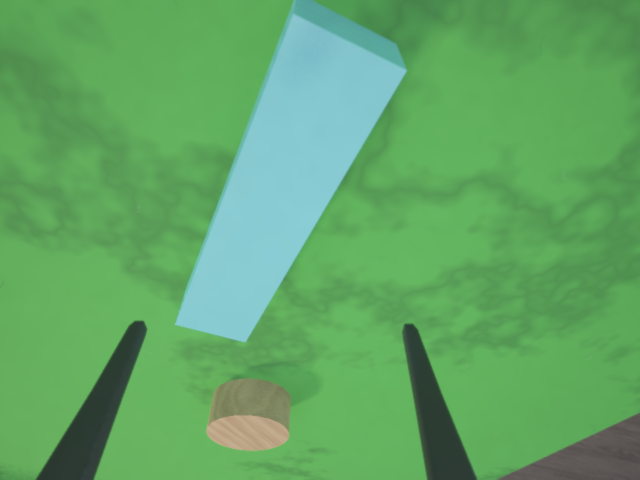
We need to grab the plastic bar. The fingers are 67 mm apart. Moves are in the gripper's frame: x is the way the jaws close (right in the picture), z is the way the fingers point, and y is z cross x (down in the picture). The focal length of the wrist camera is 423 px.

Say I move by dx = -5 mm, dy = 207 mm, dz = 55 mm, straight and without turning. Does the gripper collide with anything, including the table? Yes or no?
Yes

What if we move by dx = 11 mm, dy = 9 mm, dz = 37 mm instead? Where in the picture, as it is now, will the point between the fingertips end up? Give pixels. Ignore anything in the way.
[318, 252]

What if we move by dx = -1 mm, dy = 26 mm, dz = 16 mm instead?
[280, 333]
